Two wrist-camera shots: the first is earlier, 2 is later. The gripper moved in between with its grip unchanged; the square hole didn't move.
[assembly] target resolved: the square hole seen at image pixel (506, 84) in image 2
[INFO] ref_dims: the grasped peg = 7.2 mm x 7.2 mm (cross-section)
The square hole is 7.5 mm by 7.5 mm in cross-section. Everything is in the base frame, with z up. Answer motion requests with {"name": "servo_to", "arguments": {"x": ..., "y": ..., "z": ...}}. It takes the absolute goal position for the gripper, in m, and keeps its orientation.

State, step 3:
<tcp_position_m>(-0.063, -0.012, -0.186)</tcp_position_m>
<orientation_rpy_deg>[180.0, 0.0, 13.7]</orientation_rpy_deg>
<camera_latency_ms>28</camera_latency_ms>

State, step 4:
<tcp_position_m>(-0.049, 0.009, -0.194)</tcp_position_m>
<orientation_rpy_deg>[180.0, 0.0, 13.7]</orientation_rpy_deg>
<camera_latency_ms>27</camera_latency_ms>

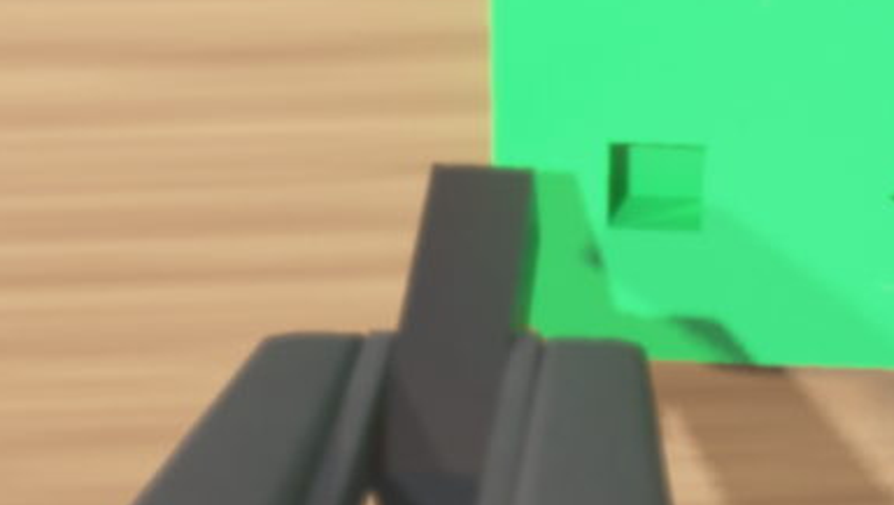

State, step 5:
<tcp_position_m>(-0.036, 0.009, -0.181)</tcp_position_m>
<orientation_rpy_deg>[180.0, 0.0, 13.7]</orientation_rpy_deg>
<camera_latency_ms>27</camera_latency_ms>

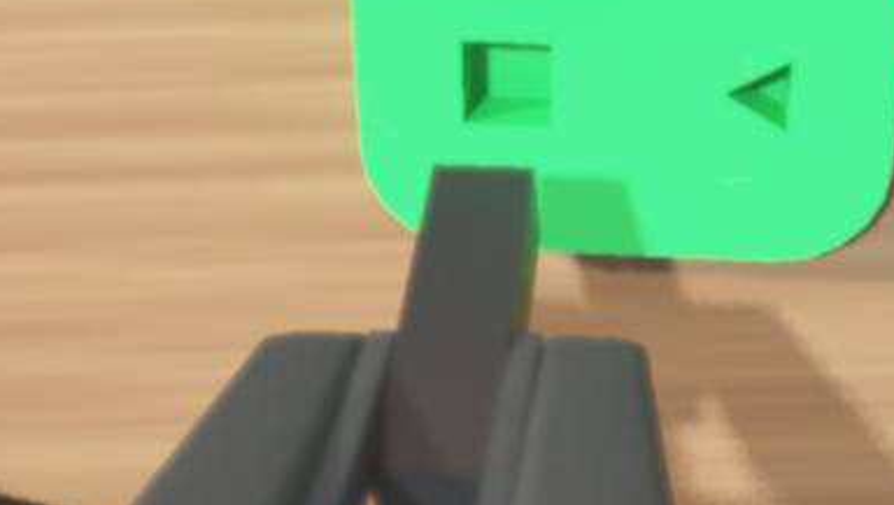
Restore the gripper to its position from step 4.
{"name": "servo_to", "arguments": {"x": -0.049, "y": 0.009, "z": -0.194}}
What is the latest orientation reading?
[180.0, 0.0, 13.7]
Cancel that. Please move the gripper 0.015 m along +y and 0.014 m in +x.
{"name": "servo_to", "arguments": {"x": -0.022, "y": 0.024, "z": -0.181}}
